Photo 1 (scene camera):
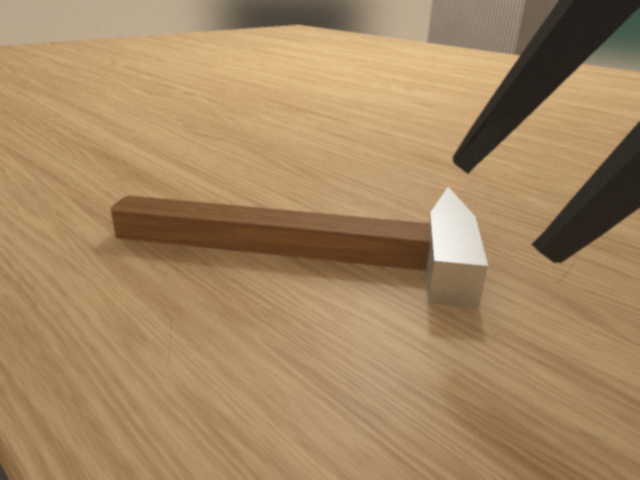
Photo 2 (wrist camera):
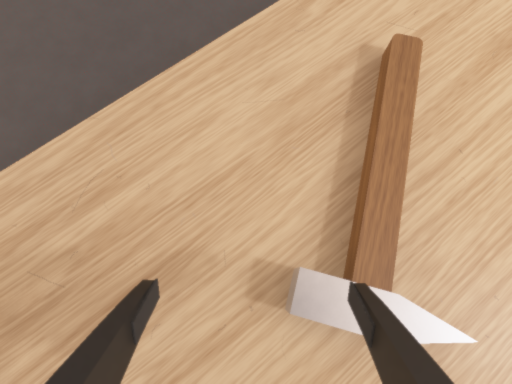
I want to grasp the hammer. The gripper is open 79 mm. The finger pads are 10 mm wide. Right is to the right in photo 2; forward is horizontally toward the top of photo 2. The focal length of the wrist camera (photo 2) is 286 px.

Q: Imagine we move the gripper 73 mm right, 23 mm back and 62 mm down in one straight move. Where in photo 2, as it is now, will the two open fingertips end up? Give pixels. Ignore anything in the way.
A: (309, 325) and (440, 327)

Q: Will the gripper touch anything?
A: Yes
